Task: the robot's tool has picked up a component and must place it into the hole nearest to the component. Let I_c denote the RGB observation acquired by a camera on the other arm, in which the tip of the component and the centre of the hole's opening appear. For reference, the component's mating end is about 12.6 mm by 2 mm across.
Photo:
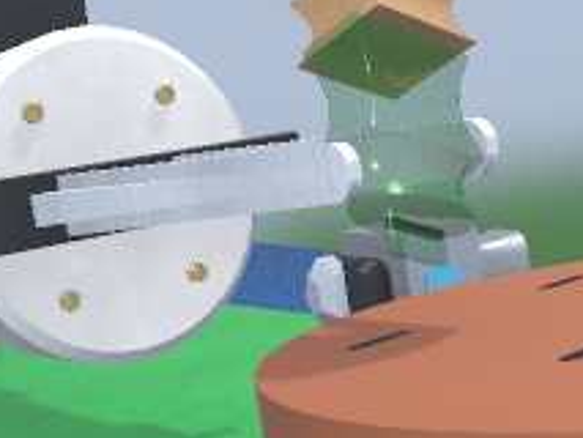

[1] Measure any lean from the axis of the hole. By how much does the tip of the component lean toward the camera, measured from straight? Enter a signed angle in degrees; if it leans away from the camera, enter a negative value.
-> 30.1°
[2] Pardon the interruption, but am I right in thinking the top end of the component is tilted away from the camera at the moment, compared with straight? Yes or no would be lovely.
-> Yes
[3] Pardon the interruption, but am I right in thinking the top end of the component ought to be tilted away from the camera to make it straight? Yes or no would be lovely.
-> No
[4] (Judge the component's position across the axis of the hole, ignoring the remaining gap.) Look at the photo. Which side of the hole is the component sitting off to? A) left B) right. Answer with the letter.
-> B
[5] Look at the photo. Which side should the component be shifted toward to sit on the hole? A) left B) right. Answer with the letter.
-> A
